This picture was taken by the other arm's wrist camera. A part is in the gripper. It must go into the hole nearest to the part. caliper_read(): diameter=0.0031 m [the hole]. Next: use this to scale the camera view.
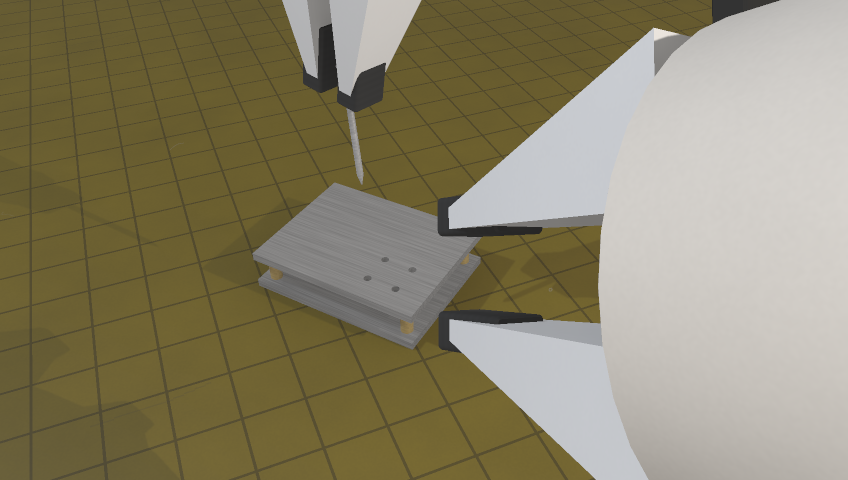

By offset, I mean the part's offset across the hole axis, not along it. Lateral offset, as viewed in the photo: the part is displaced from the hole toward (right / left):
Right

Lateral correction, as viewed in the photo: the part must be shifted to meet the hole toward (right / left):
Left

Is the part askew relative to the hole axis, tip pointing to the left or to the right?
right

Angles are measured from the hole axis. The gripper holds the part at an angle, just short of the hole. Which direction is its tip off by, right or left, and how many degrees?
Right, 3.8 degrees

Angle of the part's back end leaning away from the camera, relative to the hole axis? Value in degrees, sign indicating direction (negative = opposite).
+21.4

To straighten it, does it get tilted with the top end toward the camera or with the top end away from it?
Top toward
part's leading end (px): (361, 184)
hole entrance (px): (367, 278)
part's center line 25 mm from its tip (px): (350, 111)
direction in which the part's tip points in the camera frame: [0.12, 0.94, 0.32]
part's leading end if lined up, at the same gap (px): (359, 185)
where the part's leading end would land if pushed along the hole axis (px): (369, 276)
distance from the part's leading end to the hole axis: 1.1 mm
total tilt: 21.8°
